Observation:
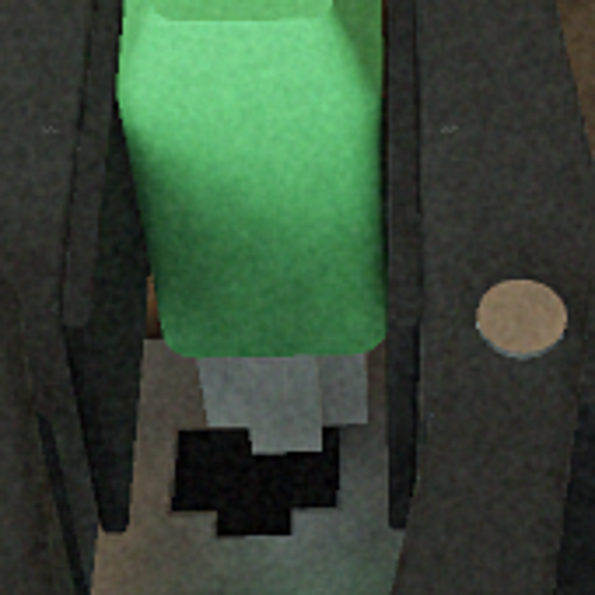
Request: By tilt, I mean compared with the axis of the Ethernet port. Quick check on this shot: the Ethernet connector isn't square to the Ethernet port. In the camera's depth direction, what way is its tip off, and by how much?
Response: Away from the camera, 5°
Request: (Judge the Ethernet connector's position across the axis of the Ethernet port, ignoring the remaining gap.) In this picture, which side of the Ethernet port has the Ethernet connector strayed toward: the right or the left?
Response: It has strayed toward the right.
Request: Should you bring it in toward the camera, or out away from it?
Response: In toward the camera
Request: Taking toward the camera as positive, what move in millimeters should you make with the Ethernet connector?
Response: 4.6 mm
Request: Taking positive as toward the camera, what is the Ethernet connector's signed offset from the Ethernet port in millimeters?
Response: -4.6 mm
